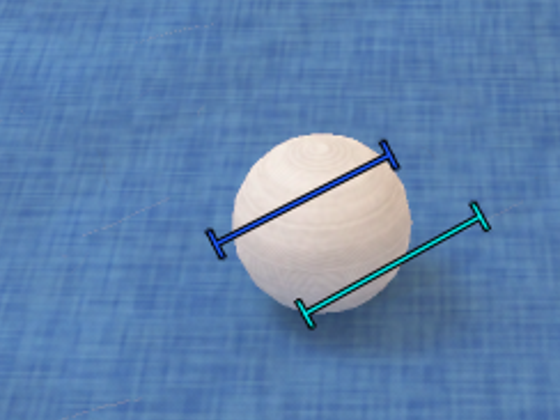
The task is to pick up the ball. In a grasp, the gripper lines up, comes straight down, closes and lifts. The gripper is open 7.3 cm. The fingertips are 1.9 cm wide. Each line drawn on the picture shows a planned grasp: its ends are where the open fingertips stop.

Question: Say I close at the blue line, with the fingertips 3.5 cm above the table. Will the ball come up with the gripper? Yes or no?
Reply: Yes
